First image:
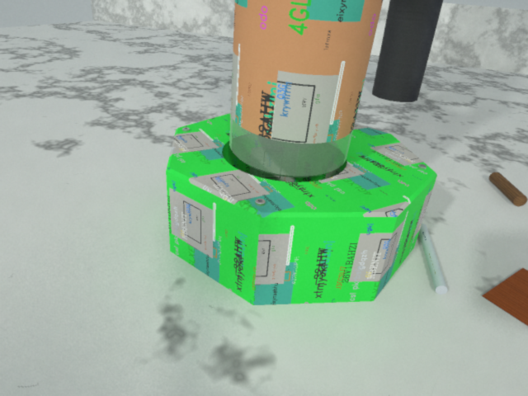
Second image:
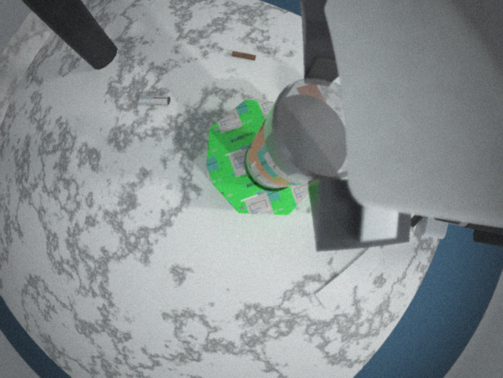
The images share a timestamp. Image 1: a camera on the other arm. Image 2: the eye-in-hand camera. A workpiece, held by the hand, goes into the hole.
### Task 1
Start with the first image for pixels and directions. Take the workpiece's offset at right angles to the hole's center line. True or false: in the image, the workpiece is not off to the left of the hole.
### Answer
True

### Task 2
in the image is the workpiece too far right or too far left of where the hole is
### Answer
too far right

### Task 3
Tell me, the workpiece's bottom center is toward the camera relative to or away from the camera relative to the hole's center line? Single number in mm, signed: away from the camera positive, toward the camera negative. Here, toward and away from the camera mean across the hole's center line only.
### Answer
0

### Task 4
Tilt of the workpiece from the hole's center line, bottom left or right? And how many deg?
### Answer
Left, 1.1°

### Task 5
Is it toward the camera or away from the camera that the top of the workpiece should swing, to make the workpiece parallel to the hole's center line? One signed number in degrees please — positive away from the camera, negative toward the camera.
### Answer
5.0

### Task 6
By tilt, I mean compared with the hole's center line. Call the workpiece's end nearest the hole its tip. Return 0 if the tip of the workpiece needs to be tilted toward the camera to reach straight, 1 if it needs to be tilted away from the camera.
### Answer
0
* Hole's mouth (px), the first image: (284, 153)
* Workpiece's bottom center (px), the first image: (287, 148)
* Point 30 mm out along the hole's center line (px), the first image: (290, 97)
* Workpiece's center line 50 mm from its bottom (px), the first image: (300, 51)
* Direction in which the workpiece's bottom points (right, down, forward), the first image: [-0.08, 0.83, 0.55]
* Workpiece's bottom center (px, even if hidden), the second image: (273, 160)
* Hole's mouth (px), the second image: (273, 162)
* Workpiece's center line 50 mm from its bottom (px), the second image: (286, 151)
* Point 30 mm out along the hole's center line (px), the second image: (277, 157)
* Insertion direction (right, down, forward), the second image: [-0.05, 0.03, 1.00]
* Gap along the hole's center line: 3 mm
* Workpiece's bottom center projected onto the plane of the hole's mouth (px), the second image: (273, 161)
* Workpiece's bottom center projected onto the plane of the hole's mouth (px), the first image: (287, 153)

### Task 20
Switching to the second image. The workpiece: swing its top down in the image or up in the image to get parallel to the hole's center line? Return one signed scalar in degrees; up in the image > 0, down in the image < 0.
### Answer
0.2
